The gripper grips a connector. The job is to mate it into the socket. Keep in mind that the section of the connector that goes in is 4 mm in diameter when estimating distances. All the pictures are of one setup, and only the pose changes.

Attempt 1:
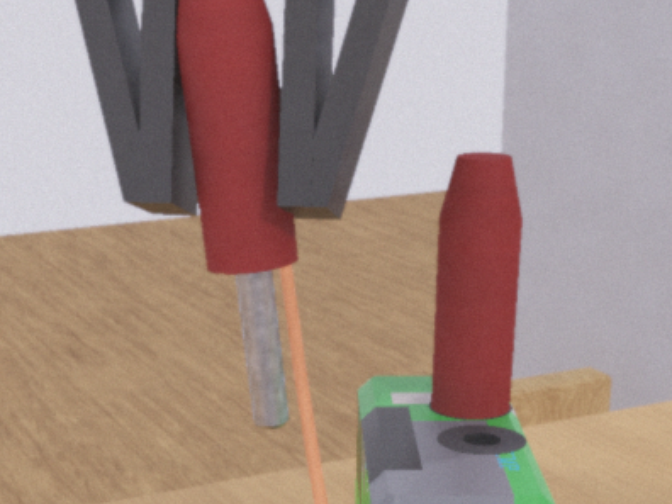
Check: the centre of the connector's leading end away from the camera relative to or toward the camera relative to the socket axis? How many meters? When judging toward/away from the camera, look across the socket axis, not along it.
Toward, 0.007 m

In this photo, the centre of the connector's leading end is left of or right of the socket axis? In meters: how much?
Left, 0.024 m

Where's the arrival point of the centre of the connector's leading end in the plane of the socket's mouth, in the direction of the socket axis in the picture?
(272, 456)

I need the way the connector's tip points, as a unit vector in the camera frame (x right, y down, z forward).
[0.10, 0.90, 0.42]

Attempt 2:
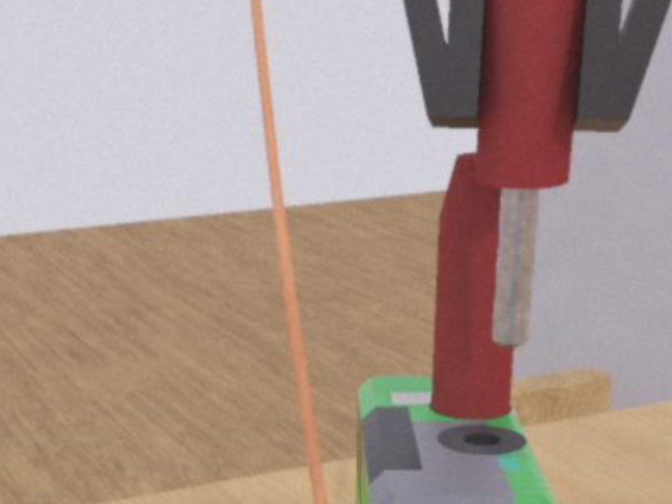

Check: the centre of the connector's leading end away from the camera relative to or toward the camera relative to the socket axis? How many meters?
Toward, 0.002 m

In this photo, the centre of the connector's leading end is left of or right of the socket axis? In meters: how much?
Right, 0.002 m

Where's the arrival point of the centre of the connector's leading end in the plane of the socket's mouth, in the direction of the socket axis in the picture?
(502, 446)

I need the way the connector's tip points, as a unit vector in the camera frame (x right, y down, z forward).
[0.01, 0.87, 0.49]

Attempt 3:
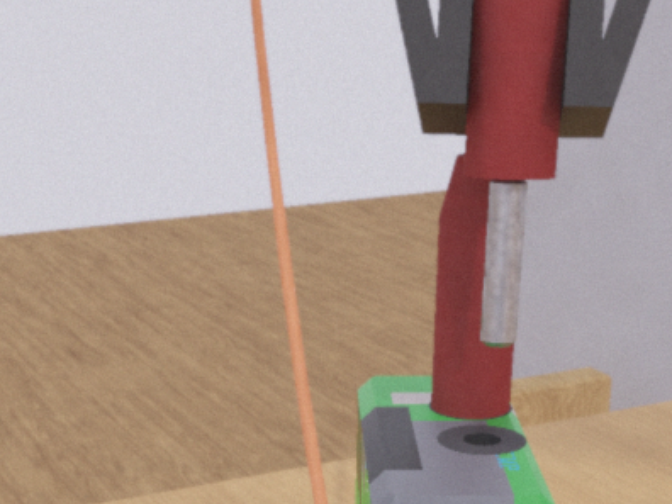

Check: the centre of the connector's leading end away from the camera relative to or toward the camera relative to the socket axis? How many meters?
Toward, 0.002 m

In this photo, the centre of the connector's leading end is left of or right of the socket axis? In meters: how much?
Right, 0.001 m

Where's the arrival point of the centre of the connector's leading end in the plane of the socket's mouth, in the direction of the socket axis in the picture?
(491, 444)

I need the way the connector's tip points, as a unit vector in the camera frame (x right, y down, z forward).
[-0.02, 0.94, 0.35]

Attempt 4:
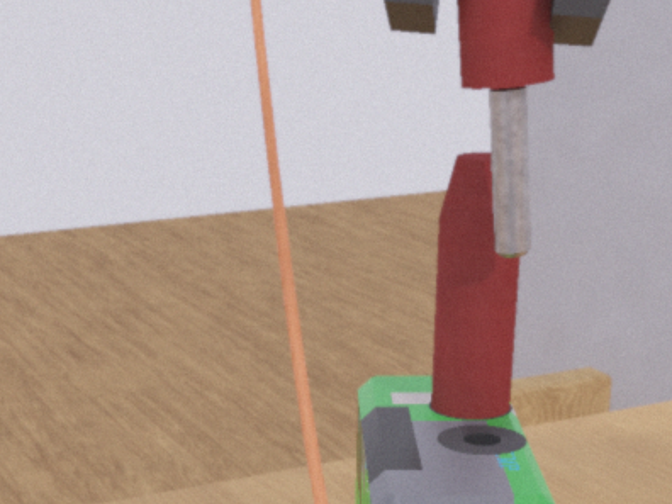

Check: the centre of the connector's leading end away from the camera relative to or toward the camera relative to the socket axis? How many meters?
Away, 0.002 m

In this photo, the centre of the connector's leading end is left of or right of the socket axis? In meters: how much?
Right, 0.002 m

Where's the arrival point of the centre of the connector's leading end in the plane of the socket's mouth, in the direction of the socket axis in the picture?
(501, 435)

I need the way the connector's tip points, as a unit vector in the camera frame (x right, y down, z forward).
[0.10, 0.90, 0.42]

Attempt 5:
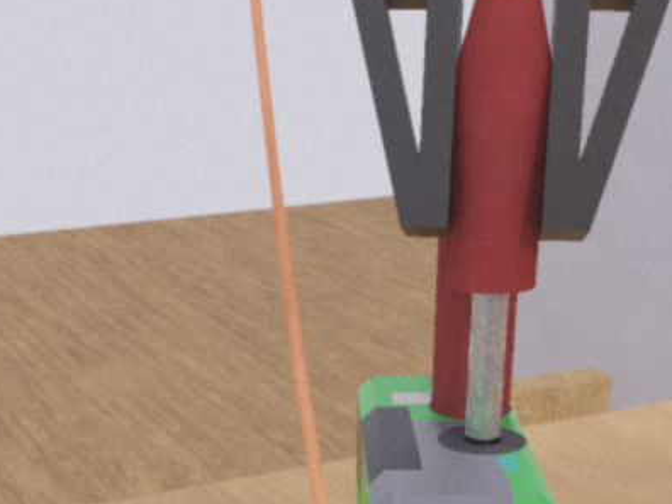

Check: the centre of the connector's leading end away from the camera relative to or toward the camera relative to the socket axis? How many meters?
0.000 m

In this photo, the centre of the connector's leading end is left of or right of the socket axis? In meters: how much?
0.000 m

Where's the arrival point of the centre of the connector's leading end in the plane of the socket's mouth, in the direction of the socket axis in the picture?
(481, 439)

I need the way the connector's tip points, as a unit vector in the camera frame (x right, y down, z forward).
[0.00, 0.90, 0.43]

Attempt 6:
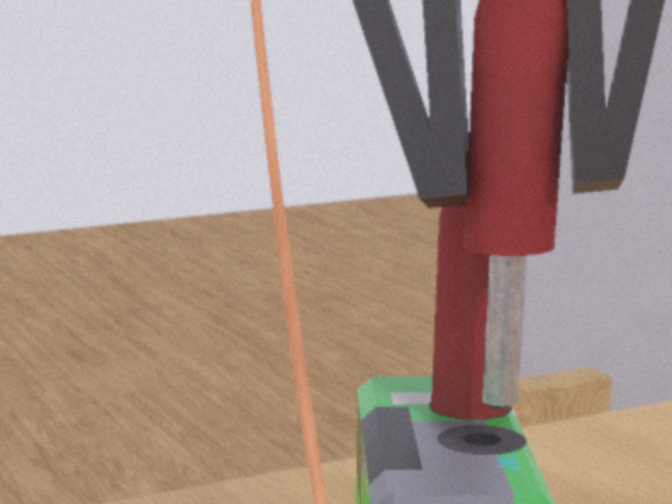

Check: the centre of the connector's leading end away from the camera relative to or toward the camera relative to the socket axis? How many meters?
Toward, 0.001 m

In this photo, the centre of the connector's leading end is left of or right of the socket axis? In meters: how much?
Right, 0.002 m

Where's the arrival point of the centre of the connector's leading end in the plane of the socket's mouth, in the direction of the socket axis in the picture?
(497, 442)

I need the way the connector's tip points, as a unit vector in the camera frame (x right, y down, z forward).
[0.01, 0.90, 0.43]

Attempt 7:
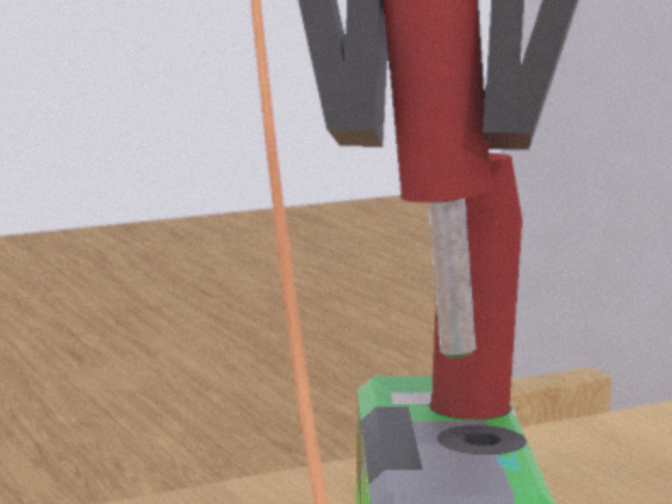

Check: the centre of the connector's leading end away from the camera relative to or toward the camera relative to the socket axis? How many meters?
0.000 m

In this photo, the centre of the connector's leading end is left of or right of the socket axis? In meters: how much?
Left, 0.003 m

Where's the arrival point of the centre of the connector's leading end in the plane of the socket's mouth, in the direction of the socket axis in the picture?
(454, 437)

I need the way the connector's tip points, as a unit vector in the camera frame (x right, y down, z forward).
[0.12, 0.90, 0.42]

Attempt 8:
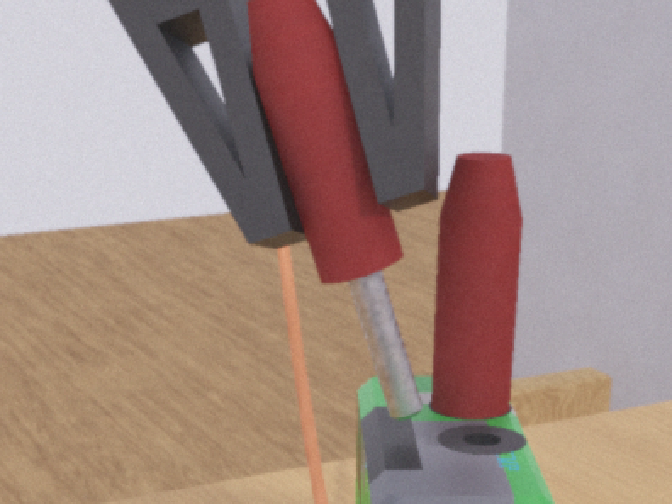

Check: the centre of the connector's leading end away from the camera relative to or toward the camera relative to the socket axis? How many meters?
Away, 0.001 m

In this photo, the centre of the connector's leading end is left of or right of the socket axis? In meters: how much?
Left, 0.009 m

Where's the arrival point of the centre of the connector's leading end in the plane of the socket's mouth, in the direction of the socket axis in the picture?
(407, 433)

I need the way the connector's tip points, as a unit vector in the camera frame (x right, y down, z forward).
[0.31, 0.87, 0.39]
